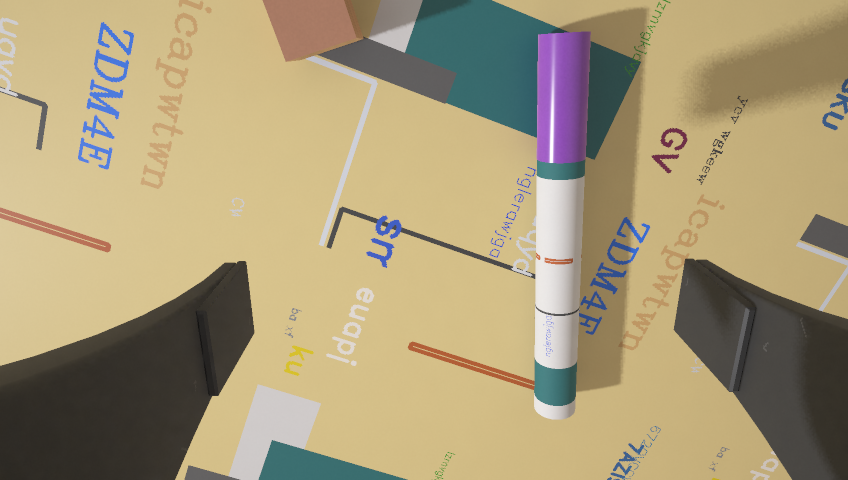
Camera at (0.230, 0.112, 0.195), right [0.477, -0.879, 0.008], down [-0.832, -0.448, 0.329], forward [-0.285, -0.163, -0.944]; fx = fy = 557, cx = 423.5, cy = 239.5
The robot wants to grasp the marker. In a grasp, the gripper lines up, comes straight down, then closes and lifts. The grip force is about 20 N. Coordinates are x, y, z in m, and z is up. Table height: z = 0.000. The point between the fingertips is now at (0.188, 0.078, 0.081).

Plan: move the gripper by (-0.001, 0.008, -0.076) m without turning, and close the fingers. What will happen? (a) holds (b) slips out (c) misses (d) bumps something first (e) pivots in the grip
d

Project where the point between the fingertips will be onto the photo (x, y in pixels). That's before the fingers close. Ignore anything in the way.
(426, 195)

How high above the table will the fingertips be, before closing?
0.005 m

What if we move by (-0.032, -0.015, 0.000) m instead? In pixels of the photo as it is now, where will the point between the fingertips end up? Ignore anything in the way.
(452, 425)

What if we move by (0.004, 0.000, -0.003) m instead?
(472, 276)

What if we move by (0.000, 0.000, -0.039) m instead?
(454, 239)
